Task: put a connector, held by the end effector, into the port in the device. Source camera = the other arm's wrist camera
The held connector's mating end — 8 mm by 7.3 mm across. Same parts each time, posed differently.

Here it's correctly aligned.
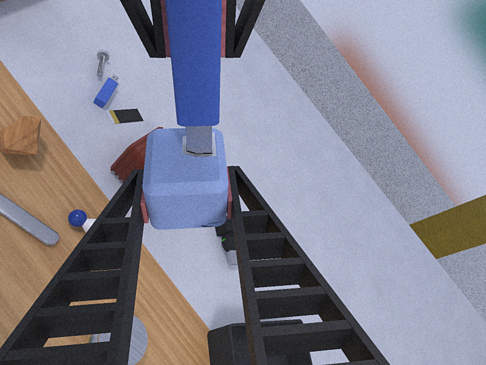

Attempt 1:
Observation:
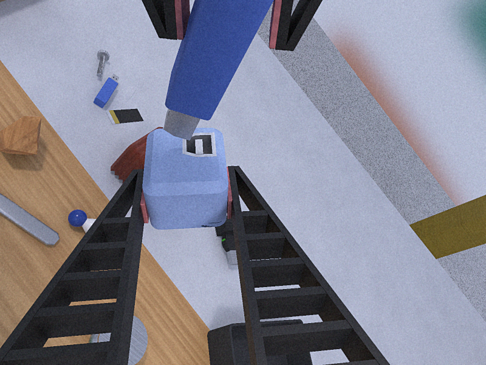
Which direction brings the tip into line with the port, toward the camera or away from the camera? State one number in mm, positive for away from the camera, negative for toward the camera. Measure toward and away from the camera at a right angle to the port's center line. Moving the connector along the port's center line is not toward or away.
4
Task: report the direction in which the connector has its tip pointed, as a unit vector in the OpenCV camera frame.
[-0.39, 0.46, 0.80]

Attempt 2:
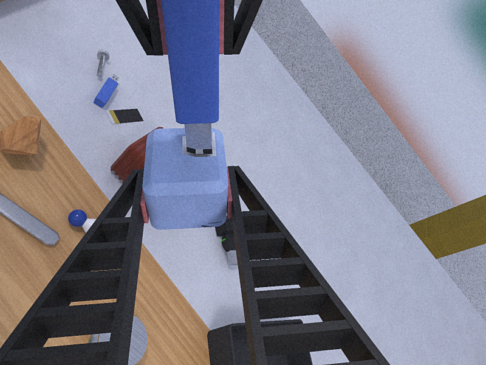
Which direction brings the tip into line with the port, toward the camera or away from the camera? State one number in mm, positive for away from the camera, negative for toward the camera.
0
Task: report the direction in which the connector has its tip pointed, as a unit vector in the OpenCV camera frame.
[-0.05, 0.61, 0.79]

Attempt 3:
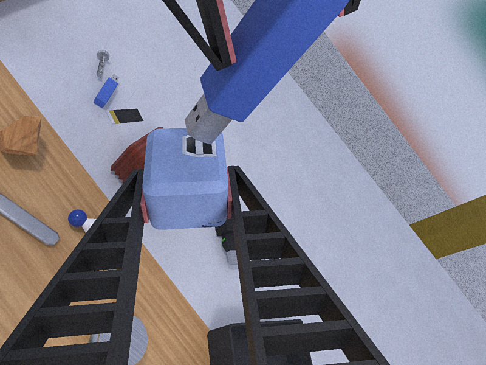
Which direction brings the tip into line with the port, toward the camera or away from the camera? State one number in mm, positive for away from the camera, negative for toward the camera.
3
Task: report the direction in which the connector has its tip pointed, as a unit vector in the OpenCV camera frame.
[-0.59, 0.56, 0.58]
